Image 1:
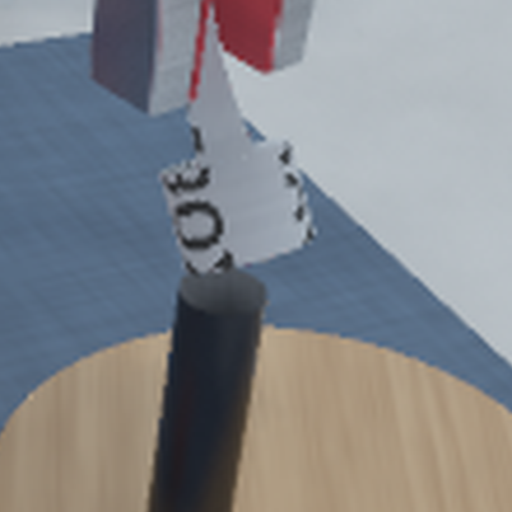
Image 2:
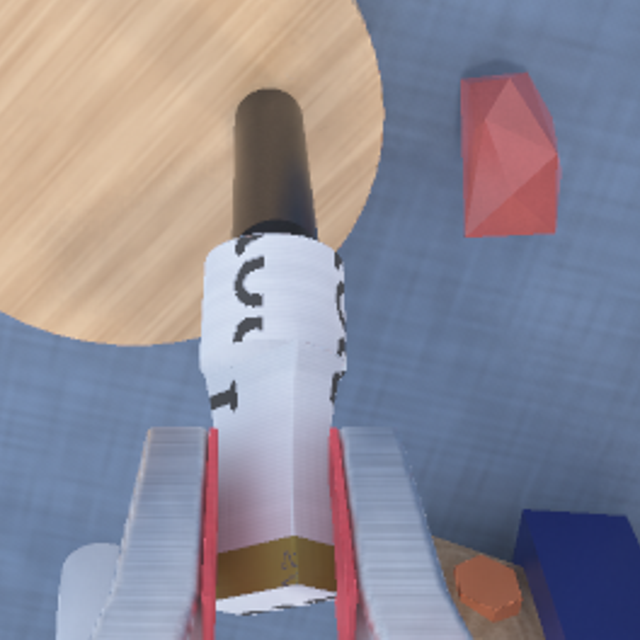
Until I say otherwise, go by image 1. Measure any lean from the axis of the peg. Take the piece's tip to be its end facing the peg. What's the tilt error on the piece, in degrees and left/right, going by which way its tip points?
24° right

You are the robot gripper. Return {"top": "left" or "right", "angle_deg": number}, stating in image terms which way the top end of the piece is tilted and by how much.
{"top": "left", "angle_deg": 24}

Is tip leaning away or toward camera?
toward

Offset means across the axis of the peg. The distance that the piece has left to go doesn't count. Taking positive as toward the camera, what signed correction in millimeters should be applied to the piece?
-2.3 mm

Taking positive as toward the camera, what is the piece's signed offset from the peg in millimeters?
+2.3 mm

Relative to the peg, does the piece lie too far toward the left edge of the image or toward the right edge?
It lies too far toward the right edge.
